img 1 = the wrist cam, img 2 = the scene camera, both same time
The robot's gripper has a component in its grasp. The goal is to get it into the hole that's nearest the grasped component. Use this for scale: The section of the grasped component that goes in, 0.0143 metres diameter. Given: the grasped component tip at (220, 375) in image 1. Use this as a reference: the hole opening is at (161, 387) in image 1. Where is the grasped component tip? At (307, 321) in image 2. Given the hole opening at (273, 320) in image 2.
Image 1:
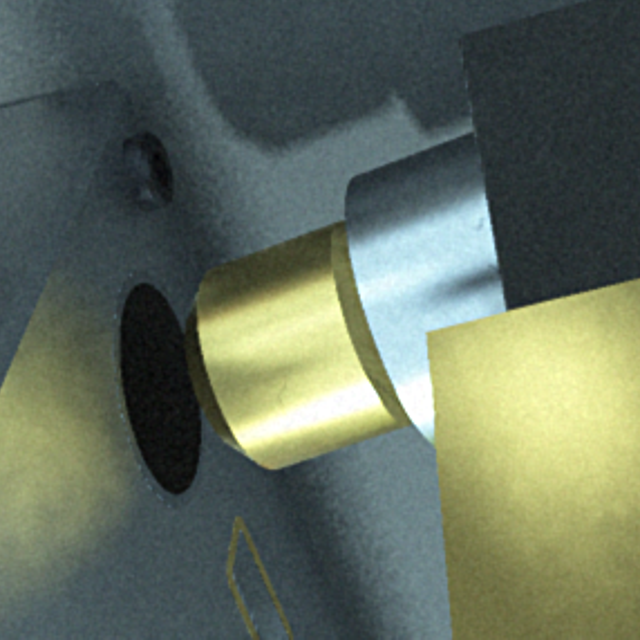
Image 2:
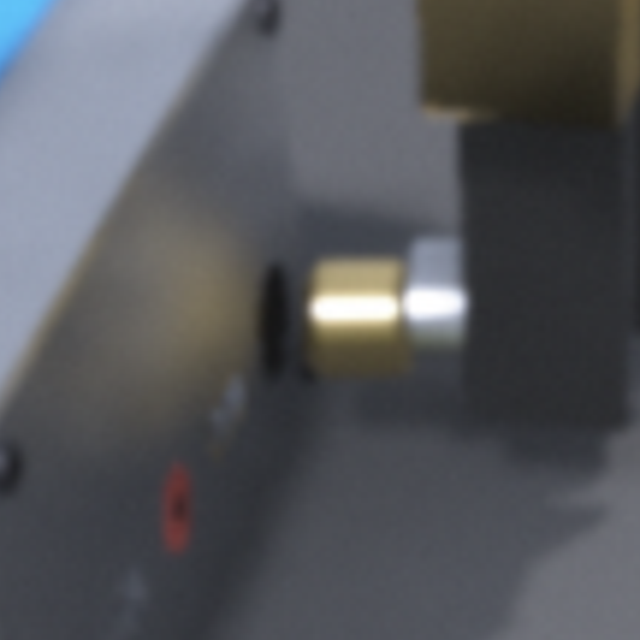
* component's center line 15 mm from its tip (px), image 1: (419, 306)
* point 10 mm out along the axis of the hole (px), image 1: (298, 358)
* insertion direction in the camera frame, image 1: [-0.95, 0.23, 0.18]
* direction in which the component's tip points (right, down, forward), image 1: [-0.91, 0.35, 0.24]
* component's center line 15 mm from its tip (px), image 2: (427, 318)
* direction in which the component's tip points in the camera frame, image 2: [-1.00, 0.01, 0.04]
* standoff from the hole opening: 4.3 mm
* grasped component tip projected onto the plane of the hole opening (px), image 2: (273, 319)
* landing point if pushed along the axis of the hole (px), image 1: (161, 388)

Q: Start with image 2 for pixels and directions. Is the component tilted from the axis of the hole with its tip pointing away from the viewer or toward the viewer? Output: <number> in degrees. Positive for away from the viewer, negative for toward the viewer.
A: -7

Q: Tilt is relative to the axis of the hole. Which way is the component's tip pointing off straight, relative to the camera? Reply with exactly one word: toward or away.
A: toward

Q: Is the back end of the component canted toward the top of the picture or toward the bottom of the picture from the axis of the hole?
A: up

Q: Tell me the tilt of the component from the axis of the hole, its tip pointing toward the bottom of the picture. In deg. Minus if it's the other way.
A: +4
